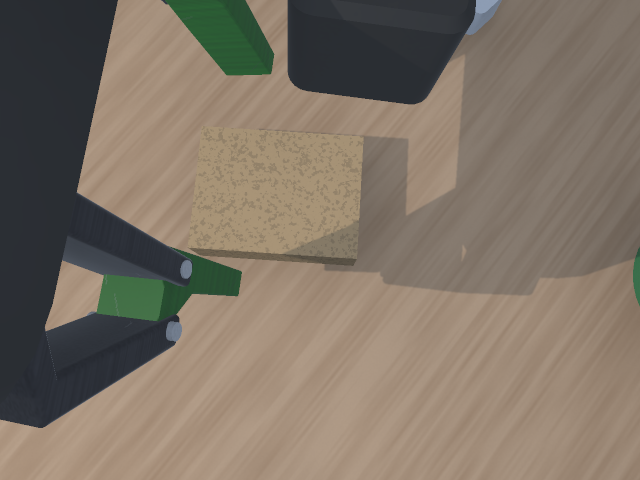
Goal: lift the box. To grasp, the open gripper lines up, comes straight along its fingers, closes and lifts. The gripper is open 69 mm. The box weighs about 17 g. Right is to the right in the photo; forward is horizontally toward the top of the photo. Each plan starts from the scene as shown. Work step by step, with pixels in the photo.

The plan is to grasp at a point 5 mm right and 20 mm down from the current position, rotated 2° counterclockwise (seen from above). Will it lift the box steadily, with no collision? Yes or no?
Open fingertips: (244, 275) and (264, 101)
Their height above the table: 26 mm
Way in: clear.
Between the pads: nothing. They close 4 mm short of it.
Answer: No

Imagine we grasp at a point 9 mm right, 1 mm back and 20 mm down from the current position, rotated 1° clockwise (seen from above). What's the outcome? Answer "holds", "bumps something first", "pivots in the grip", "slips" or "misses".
Open fingertips: (251, 277) and (279, 103)
Their height above the table: 27 mm
Way in: clear.
Between the pads: nothing. They close 4 mm short of it.
Answer: misses

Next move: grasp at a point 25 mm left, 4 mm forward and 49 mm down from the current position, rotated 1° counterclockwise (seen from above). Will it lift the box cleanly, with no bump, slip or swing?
Open fingertips: (184, 273) and (207, 121)
Their height above the table: -2 mm
Way in: a finger hits the table at (187, 102).
Answer: No.

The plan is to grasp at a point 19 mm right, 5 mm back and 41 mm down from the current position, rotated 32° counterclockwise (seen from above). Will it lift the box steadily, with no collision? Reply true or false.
Open fingertips: (262, 141) and (331, 286)
Their height above the table: 6 mm
Way in: a finger hits the box at (221, 127).
Answer: false

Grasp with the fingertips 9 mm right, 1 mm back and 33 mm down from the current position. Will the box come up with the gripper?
Open fingertips: (256, 281) and (280, 117)
Their height above the table: 14 mm
Way in: clear.
The fingers overlap it by 10 mm from their tips.
Width at the pads: 49 mm
Once gripped, the pads press on it head-on.
Weight: about 17 g
Center of mass: (279, 197)
The pads can hold that.
Answer: Yes
